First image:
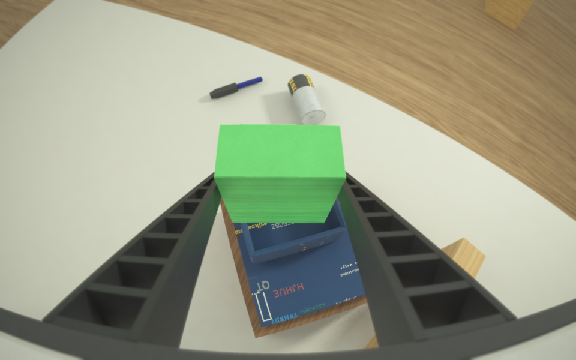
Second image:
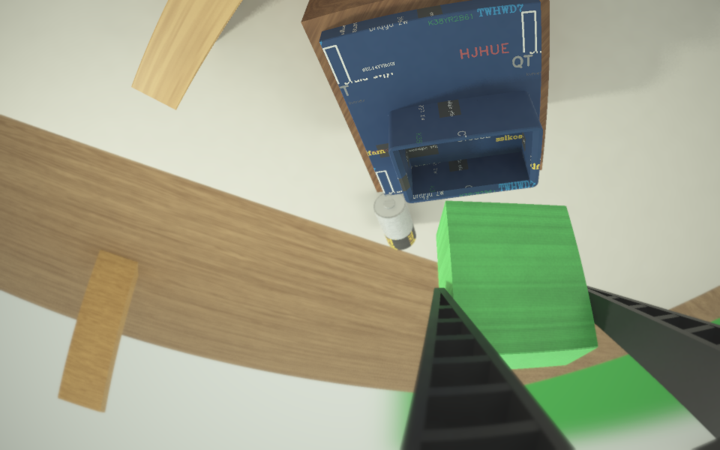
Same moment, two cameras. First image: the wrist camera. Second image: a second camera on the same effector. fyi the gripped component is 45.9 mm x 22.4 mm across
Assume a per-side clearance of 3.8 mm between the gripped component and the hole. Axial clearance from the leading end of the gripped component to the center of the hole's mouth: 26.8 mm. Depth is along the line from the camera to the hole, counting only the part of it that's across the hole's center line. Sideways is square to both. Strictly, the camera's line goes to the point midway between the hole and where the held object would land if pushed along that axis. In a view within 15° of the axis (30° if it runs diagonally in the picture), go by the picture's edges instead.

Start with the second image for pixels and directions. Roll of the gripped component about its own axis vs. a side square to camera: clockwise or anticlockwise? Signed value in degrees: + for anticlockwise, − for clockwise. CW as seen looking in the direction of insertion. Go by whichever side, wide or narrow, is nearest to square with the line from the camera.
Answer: -22

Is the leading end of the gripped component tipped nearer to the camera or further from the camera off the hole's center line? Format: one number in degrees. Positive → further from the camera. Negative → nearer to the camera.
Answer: 0

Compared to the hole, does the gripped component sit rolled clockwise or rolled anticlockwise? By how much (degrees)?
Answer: Clockwise, 16°

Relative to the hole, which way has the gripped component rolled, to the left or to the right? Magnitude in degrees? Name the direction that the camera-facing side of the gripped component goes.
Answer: Right, 16°

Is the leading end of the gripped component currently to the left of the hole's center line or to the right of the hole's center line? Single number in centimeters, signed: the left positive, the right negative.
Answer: -0.8

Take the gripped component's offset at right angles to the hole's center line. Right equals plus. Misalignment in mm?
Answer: 8 mm
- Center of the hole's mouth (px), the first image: (291, 214)
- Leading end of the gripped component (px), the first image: (278, 202)
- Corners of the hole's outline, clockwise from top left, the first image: (241, 203), (325, 181), (341, 225), (254, 250)
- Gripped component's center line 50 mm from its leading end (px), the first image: (280, 153)
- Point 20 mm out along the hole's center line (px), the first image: (293, 202)
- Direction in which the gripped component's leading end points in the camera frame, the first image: [-0.04, 0.42, 0.91]
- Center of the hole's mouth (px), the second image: (469, 168)
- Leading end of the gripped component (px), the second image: (500, 220)
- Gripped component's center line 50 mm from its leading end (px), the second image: (518, 353)
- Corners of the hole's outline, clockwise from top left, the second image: (398, 153), (534, 134), (530, 183), (413, 198)
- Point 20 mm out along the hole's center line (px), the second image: (476, 208)
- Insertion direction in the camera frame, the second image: [0.05, -0.84, 0.54]
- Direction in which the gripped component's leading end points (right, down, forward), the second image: [0.05, -0.84, 0.54]
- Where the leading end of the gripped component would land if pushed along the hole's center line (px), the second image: (489, 166)
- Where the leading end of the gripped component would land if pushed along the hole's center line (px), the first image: (277, 218)
